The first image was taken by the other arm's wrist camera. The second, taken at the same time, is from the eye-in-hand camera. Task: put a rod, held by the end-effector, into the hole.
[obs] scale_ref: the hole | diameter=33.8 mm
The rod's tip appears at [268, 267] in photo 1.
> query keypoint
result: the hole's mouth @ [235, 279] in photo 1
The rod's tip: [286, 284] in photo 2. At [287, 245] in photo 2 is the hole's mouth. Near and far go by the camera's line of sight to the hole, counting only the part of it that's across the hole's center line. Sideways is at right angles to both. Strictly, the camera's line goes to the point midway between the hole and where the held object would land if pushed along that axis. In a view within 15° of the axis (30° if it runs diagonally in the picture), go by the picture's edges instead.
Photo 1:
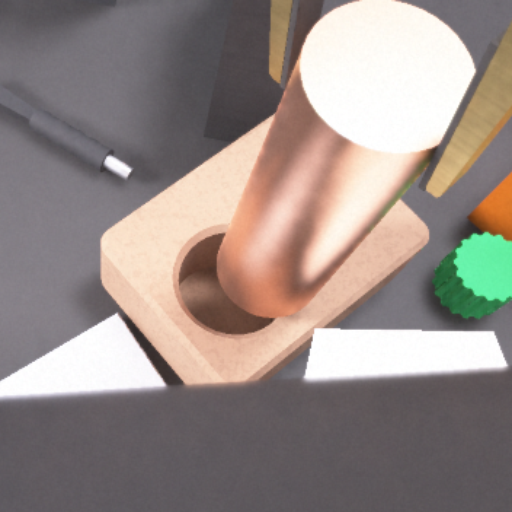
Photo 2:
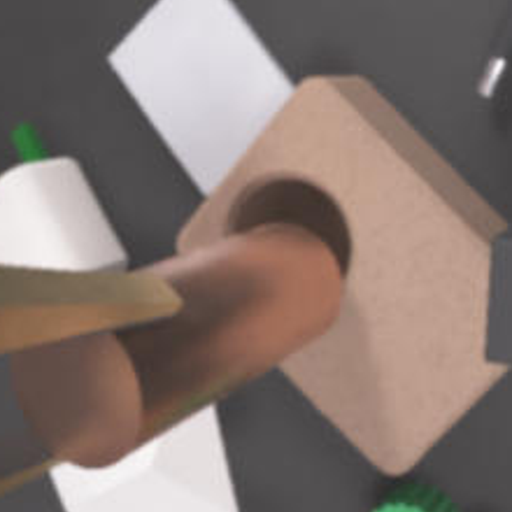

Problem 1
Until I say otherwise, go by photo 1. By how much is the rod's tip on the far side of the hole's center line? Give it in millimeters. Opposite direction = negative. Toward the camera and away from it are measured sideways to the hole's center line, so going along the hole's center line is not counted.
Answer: 5
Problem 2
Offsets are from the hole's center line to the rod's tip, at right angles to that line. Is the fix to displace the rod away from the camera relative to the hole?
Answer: No
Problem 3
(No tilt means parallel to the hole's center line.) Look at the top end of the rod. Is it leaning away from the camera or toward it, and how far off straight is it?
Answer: Toward the camera, 2 degrees
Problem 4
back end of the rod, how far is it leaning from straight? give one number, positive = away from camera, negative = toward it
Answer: -2°
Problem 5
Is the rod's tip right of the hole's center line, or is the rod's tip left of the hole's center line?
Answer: Right
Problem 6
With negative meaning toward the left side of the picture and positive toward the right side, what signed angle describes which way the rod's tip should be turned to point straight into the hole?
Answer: +2°
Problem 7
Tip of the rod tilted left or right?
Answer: Left
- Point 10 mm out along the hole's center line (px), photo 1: [241, 265]
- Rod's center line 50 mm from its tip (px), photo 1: [323, 180]
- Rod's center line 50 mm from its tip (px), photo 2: [178, 336]
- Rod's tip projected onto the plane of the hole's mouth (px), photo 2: [297, 280]
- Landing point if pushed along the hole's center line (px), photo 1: [264, 276]
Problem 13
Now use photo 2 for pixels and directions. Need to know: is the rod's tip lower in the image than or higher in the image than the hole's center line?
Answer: Lower
